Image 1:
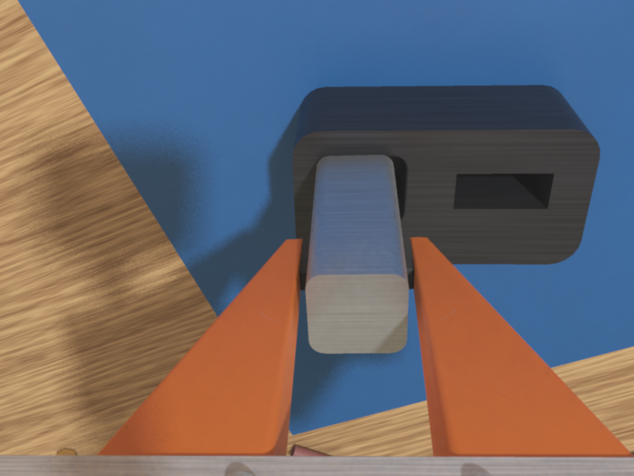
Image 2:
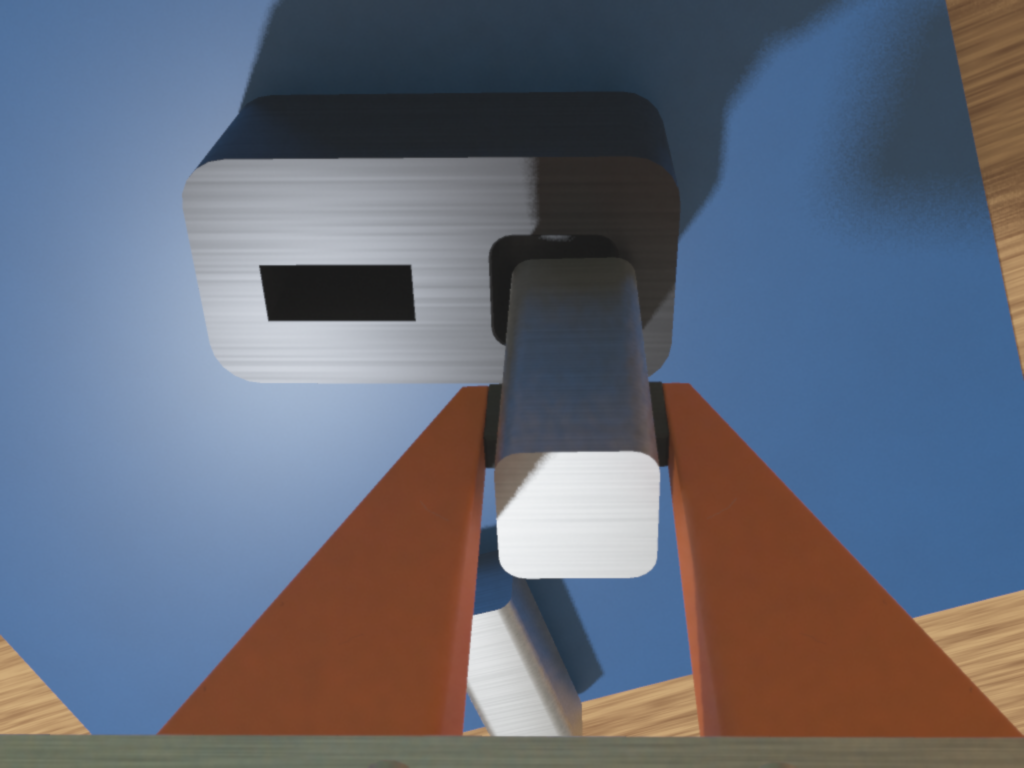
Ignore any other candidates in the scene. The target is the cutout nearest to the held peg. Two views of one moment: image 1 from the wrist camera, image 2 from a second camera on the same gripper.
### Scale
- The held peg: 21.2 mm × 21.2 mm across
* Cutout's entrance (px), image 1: x=367, y=191
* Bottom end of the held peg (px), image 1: x=355, y=189
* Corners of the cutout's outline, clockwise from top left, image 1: x=329, y=157, x=407, y=157, x=403, y=224, x=330, y=224
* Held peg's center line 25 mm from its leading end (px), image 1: x=356, y=237
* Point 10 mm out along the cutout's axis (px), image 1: x=368, y=209
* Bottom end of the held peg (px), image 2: x=574, y=313
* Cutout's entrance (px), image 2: x=553, y=293
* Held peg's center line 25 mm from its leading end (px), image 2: x=575, y=391
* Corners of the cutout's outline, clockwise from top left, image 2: x=490, y=237, x=617, y=236, x=613, y=346, x=494, y=346
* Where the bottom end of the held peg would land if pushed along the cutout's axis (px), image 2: x=573, y=304
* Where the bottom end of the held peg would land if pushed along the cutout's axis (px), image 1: x=355, y=184
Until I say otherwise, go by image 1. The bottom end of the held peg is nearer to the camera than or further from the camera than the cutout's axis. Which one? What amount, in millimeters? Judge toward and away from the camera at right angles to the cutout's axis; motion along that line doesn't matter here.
Nearer, 2 mm
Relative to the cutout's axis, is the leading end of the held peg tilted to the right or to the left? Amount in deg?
0 deg
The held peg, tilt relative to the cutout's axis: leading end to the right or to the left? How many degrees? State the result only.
0 deg
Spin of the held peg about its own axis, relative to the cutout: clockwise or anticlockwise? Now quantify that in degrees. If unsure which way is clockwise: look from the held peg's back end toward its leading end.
Anticlockwise, 1 deg
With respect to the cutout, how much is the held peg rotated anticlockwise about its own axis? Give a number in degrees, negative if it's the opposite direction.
1
